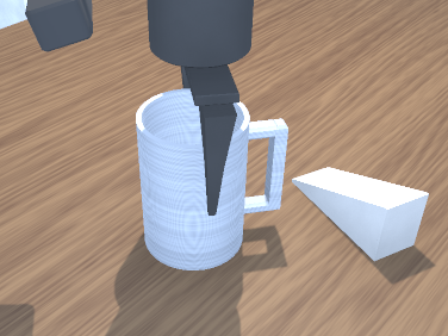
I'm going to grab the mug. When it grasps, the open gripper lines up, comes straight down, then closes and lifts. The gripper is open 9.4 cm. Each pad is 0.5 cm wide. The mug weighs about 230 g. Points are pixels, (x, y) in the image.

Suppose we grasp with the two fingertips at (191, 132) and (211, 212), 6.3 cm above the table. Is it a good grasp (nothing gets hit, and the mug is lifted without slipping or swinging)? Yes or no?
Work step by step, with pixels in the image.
Way in: clear.
The fingers overlap it by 4.1 cm from their tips.
Width at the pads: 7.2 cm
Once gripped, the pads press on it head-on.
Weight: about 230 g
Center of mass: (202, 186), 0.2 cm horizontally from the middle of where it's gripped
The pads can hold that.
Answer: Yes
